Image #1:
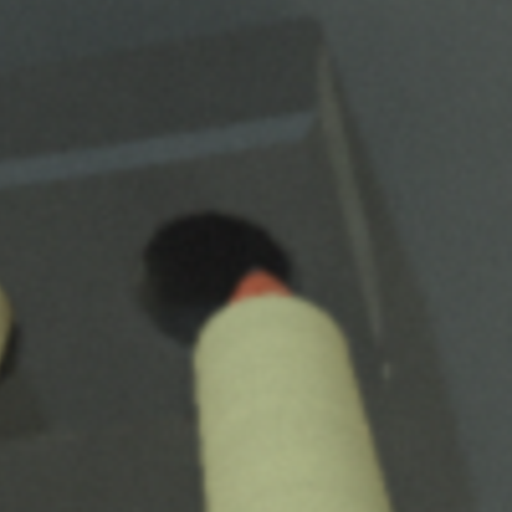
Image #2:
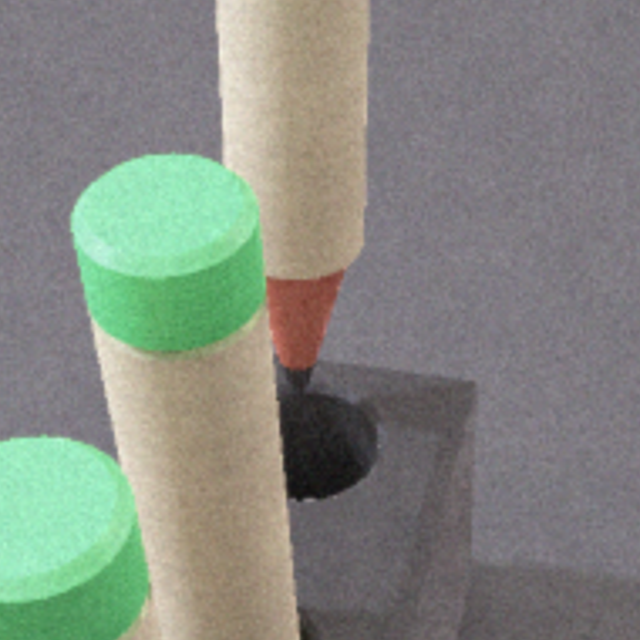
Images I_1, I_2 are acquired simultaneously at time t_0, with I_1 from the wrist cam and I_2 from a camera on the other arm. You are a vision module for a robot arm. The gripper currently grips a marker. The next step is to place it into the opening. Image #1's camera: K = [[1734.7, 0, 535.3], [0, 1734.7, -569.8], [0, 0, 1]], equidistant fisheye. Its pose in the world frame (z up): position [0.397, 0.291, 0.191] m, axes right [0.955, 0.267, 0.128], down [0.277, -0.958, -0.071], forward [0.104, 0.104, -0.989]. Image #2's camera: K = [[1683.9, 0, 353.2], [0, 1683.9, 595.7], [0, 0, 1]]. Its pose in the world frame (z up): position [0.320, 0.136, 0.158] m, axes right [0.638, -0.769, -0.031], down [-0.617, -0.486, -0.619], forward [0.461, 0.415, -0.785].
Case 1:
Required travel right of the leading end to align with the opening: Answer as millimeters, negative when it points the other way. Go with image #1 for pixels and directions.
-3.8
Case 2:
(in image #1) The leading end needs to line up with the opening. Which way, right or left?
left
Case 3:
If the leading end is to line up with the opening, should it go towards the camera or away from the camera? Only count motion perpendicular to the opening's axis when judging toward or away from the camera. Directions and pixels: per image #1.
away
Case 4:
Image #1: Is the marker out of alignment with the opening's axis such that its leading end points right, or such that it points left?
left
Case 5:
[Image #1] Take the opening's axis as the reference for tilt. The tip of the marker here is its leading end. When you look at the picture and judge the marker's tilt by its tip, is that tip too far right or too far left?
The tip is too far left.
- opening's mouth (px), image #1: (215, 287)
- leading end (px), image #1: (256, 272)
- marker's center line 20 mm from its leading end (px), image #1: (272, 365)
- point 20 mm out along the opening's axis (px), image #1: (204, 379)
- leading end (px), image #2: (298, 393)
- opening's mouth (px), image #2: (305, 440)
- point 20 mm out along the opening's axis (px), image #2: (293, 292)
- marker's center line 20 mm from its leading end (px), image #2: (296, 231)
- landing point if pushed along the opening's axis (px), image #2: (299, 406)
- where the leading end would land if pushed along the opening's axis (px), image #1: (257, 264)
